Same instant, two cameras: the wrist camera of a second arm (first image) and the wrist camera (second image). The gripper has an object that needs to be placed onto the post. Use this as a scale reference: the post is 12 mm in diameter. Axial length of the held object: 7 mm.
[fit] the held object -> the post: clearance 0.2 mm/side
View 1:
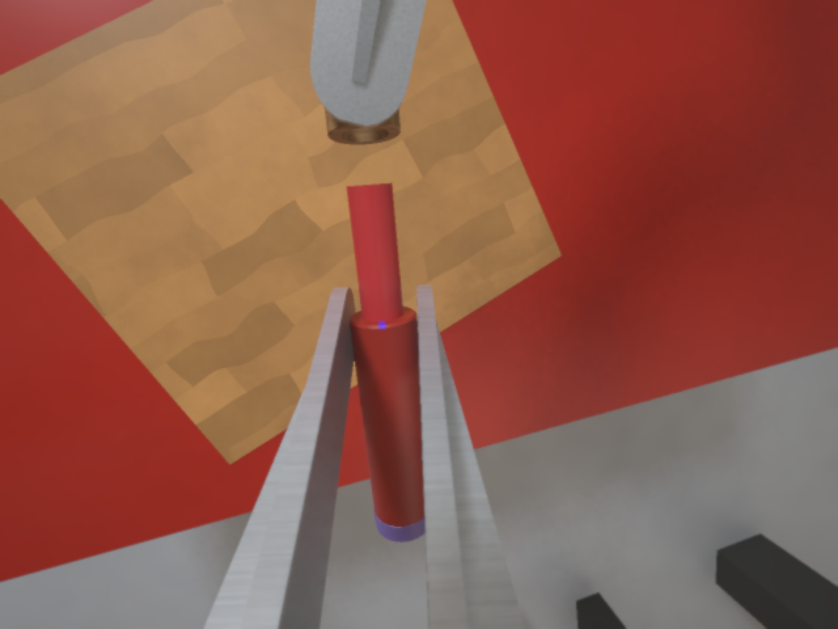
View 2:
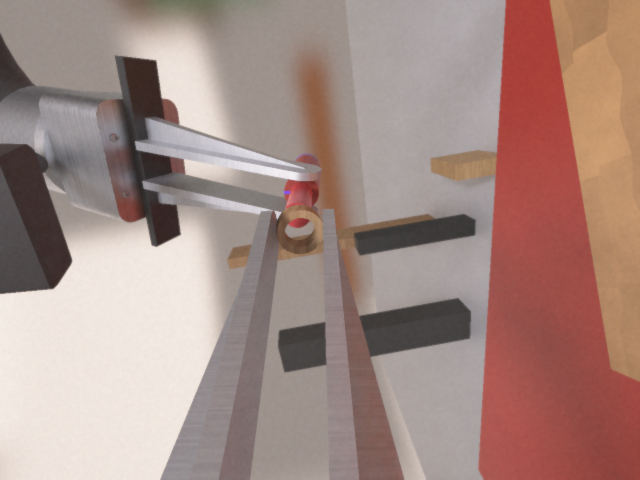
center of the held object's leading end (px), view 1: (364, 135)
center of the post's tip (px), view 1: (369, 184)
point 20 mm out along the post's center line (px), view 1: (360, 98)
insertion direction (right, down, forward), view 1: [0.07, 0.95, 0.31]
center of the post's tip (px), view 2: (297, 215)
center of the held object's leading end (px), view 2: (299, 226)
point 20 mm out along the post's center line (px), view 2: (293, 233)
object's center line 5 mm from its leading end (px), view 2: (300, 230)
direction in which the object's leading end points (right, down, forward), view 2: [-0.15, -0.41, 0.90]
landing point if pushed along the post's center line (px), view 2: (300, 215)
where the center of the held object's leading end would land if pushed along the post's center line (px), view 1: (370, 184)

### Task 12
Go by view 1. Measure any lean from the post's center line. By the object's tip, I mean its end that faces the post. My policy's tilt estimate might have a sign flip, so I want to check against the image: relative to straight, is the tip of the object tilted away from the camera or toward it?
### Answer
The tip is tilted toward the camera.

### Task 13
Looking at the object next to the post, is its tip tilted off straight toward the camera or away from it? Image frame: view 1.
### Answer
Its tip is tilted off toward the camera.

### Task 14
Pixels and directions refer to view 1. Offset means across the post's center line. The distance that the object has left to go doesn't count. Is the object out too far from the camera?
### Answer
Yes

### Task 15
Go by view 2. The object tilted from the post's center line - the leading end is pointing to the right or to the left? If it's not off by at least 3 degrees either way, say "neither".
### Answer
left

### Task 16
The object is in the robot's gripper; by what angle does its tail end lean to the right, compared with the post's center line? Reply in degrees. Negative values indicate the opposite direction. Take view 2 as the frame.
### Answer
9
